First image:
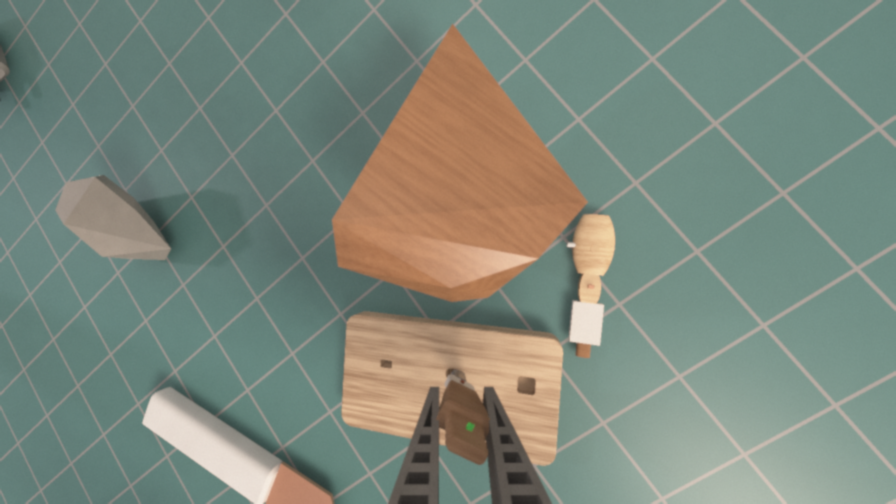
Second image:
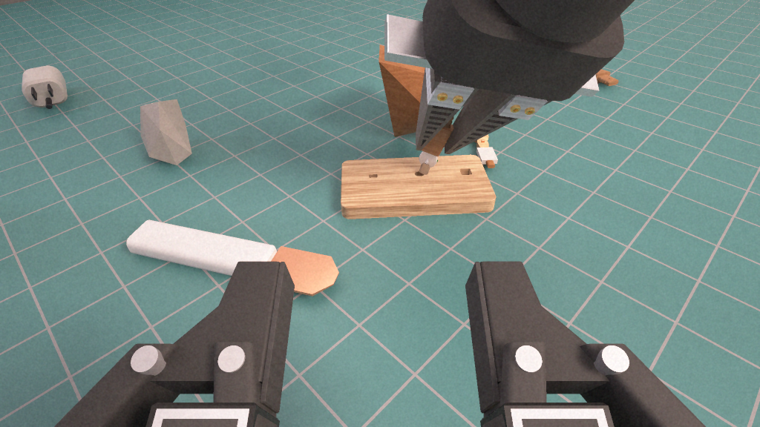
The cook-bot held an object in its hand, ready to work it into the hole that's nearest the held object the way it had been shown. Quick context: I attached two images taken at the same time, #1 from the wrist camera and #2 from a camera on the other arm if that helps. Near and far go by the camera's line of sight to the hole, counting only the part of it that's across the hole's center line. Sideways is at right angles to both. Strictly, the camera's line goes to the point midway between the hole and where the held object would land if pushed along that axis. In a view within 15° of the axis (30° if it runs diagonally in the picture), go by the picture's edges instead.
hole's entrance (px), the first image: (452, 374)
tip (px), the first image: (458, 375)
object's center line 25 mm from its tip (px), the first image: (461, 403)
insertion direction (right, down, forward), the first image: [0.23, 0.00, 0.97]
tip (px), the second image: (423, 172)
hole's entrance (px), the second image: (419, 173)
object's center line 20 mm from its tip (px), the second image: (432, 148)
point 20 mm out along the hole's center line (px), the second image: (421, 149)
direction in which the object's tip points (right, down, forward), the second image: [-0.22, 0.74, 0.64]
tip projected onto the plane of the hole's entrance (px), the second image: (423, 173)
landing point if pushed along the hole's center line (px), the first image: (458, 374)

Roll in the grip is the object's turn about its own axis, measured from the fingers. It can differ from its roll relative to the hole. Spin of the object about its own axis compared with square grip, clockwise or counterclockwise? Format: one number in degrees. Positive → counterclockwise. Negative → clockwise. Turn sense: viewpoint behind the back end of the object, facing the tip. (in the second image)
-26

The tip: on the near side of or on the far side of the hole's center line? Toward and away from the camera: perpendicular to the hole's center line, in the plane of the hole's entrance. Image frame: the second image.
far side

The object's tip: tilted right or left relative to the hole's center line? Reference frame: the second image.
left

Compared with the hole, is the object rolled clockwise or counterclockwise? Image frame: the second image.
clockwise

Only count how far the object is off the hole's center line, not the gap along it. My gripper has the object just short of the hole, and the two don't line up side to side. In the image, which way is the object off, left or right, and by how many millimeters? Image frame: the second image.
Right, 2.6 mm

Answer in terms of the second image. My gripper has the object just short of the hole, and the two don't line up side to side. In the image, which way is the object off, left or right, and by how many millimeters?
Right, 2.6 mm

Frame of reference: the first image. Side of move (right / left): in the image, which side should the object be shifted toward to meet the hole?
Left

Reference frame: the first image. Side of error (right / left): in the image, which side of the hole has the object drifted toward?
Right
